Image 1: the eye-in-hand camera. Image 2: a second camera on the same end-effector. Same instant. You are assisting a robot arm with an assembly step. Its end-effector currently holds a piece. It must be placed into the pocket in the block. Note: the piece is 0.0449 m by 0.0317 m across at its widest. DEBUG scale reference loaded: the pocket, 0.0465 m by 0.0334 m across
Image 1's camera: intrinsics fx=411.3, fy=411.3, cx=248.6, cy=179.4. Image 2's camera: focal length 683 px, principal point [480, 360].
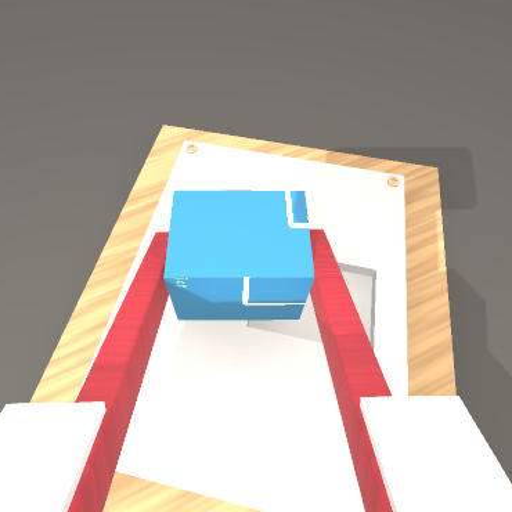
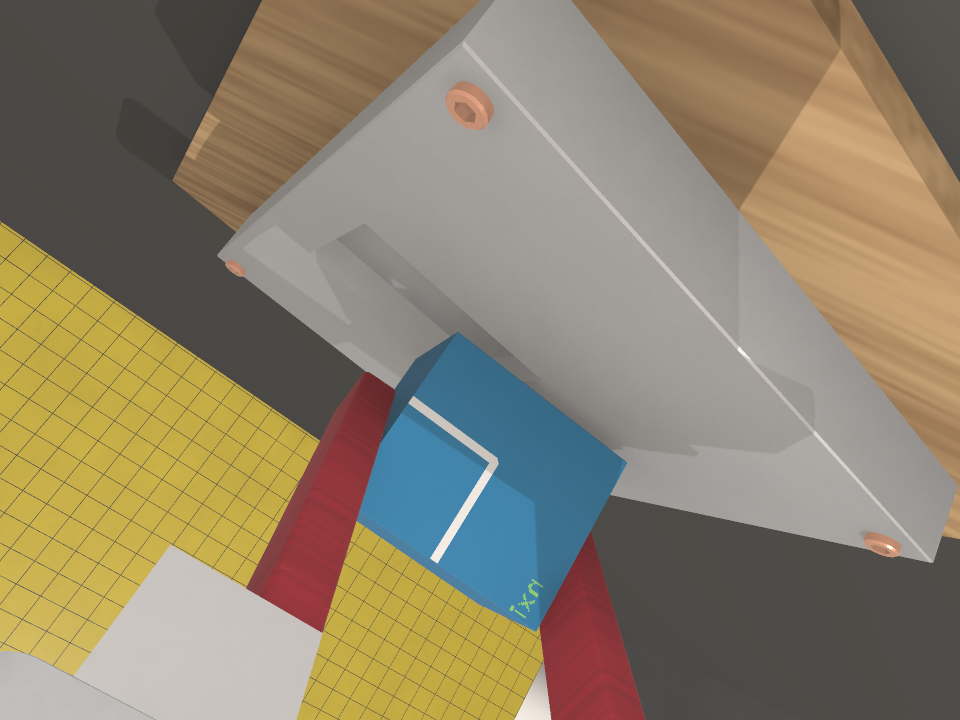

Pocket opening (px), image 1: [314, 296]
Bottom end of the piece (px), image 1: [238, 279]
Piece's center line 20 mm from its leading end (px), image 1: [239, 256]
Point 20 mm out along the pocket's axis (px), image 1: [321, 275]
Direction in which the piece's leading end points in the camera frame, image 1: [-0.03, 0.60, 0.80]
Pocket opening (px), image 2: [420, 315]
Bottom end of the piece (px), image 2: [514, 407]
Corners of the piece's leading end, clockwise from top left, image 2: [415, 358], [457, 331], [627, 462], [558, 465]
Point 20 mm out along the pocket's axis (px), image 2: [367, 394]
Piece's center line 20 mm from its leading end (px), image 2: [467, 482]
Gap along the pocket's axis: 2.2 mm
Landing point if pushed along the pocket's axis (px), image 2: [519, 398]
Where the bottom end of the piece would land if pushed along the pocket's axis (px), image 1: [239, 282]
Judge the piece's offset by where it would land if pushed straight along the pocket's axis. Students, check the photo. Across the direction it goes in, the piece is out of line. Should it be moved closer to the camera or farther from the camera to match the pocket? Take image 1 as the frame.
Closer
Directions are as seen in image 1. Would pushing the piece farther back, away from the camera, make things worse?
Yes
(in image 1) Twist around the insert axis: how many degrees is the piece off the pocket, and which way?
13.0°, counterclockwise
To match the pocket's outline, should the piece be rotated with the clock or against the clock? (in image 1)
with
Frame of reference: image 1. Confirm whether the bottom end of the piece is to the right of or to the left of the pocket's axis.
Left
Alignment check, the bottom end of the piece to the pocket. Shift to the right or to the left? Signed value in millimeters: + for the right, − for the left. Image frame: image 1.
30.0
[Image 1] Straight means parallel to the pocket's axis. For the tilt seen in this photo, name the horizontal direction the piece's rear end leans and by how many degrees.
Right, 1.6°
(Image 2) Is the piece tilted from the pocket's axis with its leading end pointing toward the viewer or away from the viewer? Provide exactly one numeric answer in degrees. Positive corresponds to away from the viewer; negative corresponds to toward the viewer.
0.6
